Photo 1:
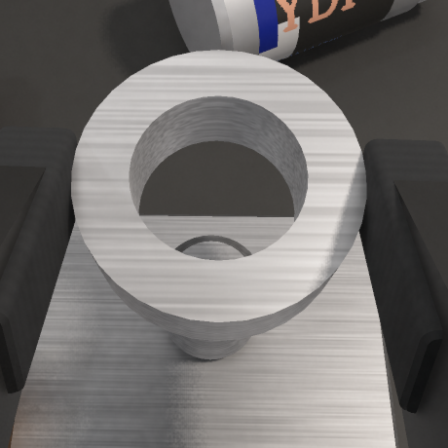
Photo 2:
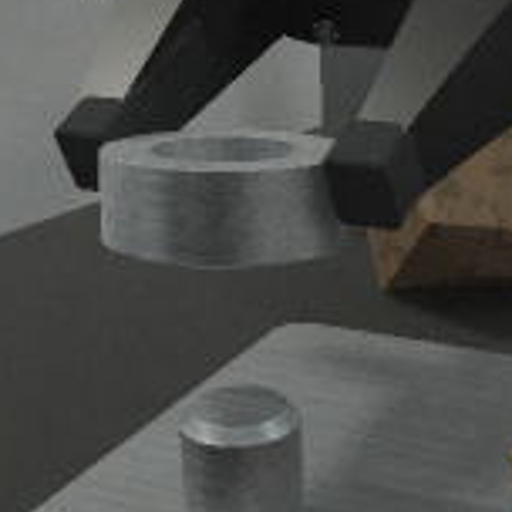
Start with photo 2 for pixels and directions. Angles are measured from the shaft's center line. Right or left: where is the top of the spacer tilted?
right
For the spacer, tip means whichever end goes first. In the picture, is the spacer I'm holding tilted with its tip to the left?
Yes
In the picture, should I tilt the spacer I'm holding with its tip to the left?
No
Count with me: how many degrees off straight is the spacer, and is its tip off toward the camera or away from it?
5 degrees, toward the camera.
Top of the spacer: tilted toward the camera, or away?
Away
